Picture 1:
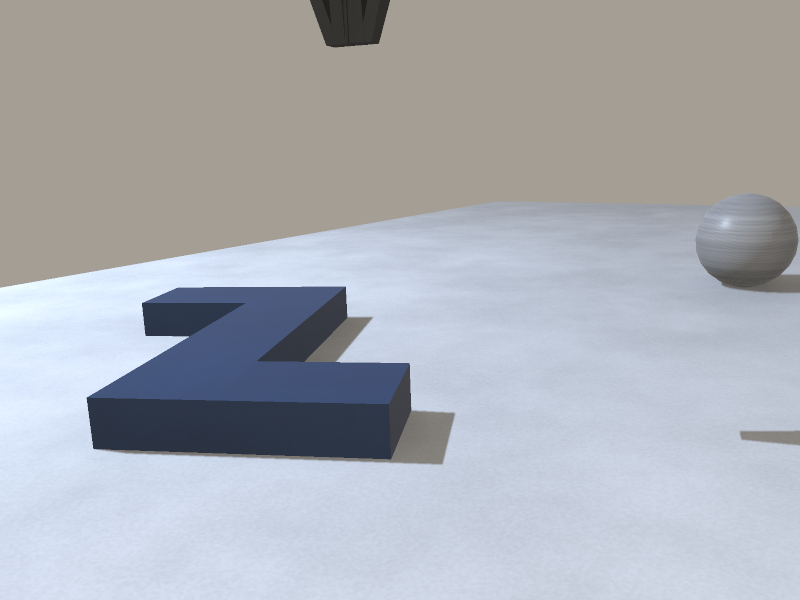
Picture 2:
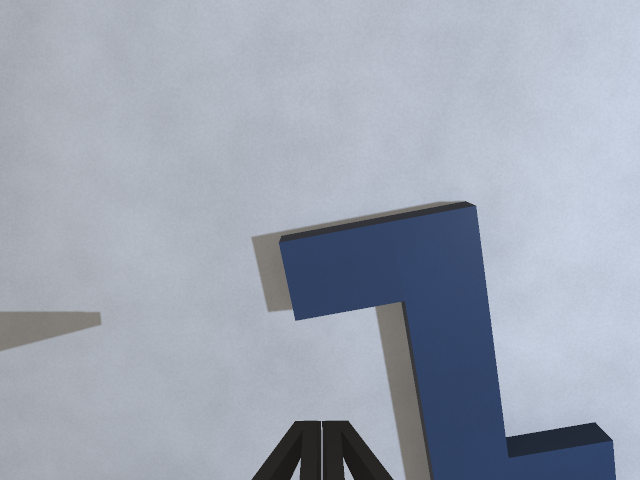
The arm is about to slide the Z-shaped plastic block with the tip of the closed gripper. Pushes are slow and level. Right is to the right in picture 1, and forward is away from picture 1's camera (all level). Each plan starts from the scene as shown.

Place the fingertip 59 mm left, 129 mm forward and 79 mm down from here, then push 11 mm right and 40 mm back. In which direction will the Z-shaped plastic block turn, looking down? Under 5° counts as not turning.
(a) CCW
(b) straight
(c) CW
b

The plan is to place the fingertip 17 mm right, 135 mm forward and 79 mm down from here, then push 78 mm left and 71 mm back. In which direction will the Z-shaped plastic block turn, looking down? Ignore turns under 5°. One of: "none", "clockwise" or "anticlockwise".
anticlockwise

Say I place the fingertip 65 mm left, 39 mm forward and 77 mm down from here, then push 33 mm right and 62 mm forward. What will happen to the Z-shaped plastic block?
It slides, and turns clockwise by about 15° (seen from above).

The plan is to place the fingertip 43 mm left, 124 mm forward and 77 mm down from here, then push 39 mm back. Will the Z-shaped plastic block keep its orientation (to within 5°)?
Yes

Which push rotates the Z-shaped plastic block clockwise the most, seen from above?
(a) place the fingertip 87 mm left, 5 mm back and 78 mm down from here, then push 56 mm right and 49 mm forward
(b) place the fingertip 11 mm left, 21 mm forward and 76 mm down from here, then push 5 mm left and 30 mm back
(b)

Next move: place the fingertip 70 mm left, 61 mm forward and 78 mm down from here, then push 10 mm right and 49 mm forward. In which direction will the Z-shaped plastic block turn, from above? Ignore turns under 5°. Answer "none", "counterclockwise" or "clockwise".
clockwise
